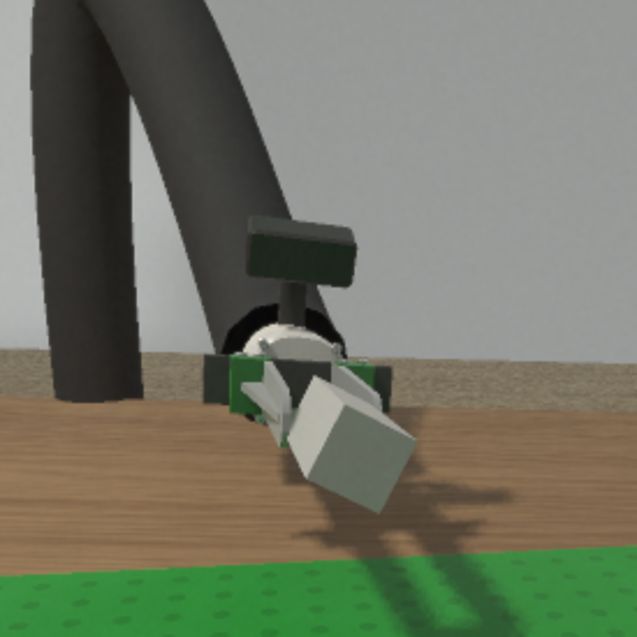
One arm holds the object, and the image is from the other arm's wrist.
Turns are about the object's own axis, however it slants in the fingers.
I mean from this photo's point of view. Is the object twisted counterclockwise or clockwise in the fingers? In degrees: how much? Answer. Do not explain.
clockwise, 24°

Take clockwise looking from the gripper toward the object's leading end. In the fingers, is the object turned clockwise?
no

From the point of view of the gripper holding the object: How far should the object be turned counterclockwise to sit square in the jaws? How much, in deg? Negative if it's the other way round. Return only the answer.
-24

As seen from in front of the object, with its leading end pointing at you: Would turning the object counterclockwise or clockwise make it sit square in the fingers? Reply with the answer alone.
counterclockwise
